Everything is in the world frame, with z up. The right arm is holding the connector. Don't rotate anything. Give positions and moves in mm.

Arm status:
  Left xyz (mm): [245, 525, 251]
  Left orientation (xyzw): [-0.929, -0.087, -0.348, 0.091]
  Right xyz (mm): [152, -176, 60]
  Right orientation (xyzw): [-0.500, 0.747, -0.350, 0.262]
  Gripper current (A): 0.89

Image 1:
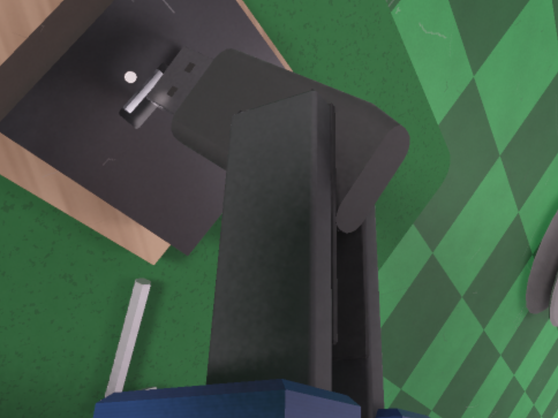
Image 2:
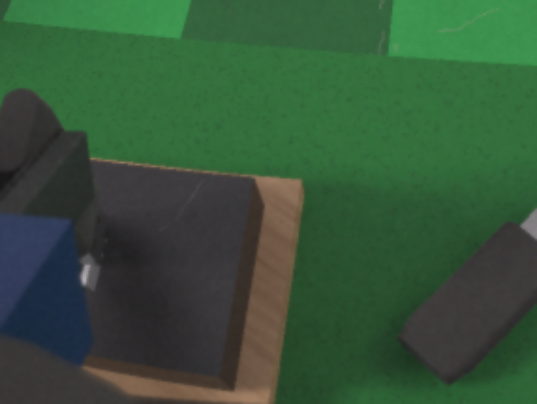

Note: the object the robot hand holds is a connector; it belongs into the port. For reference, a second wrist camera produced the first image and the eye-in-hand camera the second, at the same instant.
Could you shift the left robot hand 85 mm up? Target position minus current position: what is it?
[0, 0, 85]

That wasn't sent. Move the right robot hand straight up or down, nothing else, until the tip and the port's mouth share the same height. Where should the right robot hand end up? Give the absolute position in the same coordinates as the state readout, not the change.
[152, -176, 59]
